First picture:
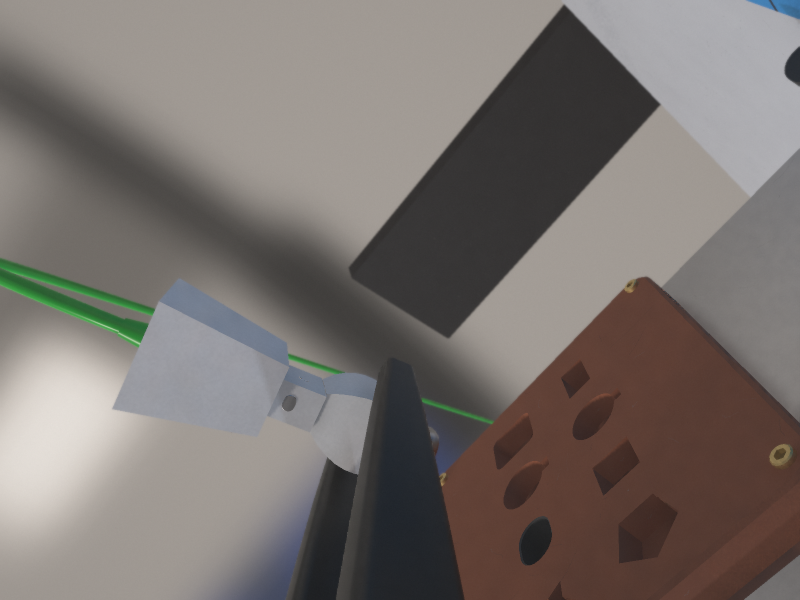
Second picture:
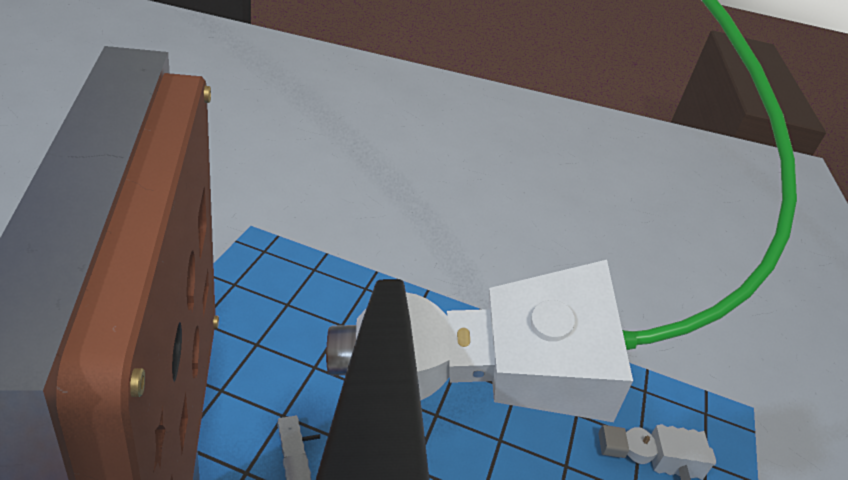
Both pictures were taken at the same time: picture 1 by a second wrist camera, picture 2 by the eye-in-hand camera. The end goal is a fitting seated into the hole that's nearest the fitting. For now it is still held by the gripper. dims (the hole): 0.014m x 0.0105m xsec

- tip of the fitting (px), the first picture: (428, 449)
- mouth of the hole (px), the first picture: (535, 540)
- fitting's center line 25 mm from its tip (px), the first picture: (335, 411)
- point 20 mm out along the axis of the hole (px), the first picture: (474, 496)
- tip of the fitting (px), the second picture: (329, 350)
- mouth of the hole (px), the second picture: (177, 351)
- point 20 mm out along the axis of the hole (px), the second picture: (264, 352)
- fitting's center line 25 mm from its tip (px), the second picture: (428, 347)
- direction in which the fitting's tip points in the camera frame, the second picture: [-1.00, 0.04, 0.02]
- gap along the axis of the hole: 35.9 mm
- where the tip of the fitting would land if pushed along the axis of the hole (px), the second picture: (179, 348)
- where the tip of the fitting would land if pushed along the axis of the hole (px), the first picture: (538, 529)
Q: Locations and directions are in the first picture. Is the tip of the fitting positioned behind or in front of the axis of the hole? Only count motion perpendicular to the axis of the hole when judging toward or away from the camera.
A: behind
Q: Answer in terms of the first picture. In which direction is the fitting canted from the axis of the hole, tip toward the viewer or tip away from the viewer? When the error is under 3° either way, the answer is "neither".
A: neither
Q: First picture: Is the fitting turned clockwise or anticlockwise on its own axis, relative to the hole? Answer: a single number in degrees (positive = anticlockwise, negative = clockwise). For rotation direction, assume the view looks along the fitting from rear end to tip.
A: 14
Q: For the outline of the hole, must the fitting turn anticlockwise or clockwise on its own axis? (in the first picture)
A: clockwise
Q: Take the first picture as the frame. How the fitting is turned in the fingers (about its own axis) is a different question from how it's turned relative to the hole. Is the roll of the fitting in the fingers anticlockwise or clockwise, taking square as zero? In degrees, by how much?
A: 22° anticlockwise
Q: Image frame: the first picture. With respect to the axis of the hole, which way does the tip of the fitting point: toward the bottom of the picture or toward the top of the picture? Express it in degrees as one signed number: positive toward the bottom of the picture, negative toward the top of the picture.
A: -14
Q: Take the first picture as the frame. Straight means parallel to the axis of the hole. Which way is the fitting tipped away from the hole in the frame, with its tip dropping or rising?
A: rising
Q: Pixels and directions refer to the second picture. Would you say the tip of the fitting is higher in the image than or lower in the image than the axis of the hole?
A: higher
